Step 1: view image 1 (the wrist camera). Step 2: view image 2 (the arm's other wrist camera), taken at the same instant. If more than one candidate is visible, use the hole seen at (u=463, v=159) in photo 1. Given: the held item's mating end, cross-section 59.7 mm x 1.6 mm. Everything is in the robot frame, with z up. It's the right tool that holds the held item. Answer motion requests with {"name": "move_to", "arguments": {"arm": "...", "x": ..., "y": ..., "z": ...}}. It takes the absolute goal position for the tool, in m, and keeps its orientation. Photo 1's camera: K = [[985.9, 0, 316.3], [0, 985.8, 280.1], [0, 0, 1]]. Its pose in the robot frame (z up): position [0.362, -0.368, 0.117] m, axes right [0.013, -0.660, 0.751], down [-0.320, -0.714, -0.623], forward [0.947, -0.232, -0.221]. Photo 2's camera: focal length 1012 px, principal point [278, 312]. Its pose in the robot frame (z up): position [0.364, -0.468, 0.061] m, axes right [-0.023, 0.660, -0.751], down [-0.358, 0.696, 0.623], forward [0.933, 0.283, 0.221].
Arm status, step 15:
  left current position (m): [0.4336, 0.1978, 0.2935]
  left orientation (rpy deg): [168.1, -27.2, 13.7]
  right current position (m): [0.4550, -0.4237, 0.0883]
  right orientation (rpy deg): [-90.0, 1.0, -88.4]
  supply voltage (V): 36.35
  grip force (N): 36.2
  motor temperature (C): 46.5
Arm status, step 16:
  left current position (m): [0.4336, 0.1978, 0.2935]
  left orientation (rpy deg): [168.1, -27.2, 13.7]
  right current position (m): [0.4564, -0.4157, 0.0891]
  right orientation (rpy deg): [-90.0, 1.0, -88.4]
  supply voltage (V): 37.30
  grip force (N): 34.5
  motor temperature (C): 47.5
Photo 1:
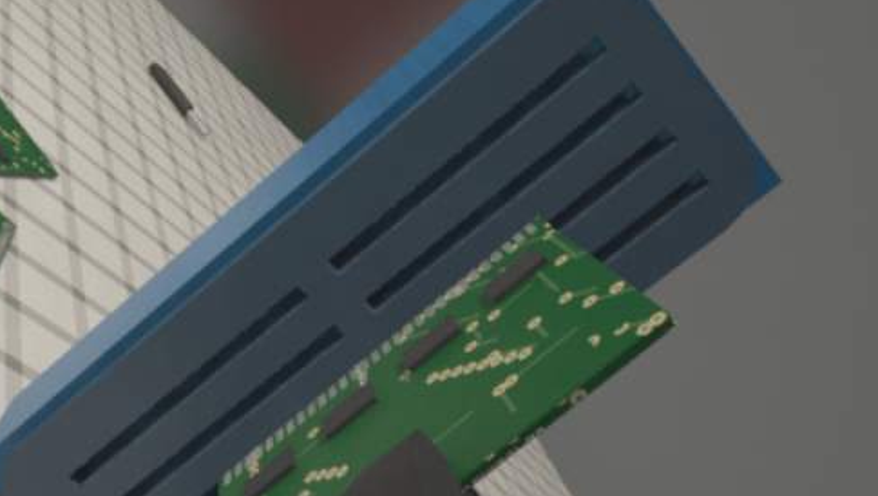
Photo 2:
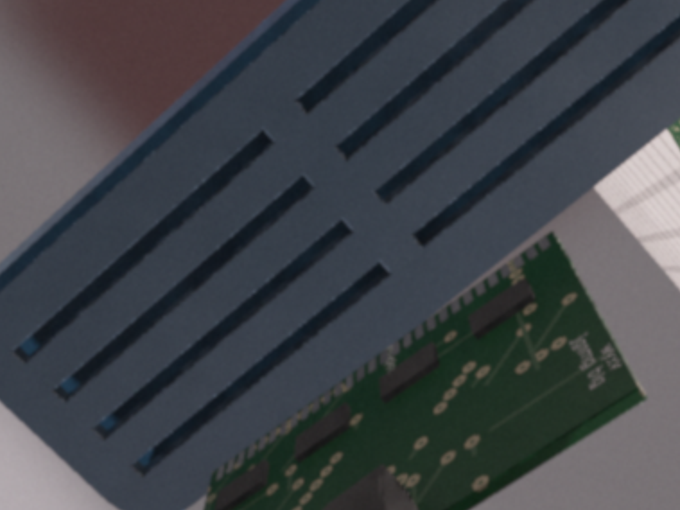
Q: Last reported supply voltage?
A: 37.30 V
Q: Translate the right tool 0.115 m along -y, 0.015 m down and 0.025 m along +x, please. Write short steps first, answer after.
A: Now at [0.4564, -0.4157, 0.0891]
Move by [0.0250, -0.1150, -0.0150]
x: 0.4564 + 0.0250 = 0.4814
y: -0.4157 - 0.1150 = -0.5307
z: 0.0891 - 0.0150 = 0.0741
So: {"name": "move_to", "arguments": {"arm": "right", "x": 0.4814, "y": -0.5307, "z": 0.0741}}
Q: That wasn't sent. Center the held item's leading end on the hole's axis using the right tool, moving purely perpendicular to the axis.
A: {"name": "move_to", "arguments": {"arm": "right", "x": 0.4563, "y": -0.4127, "z": 0.1147}}
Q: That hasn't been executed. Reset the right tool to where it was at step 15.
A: {"name": "move_to", "arguments": {"arm": "right", "x": 0.4550, "y": -0.4237, "z": 0.0883}}
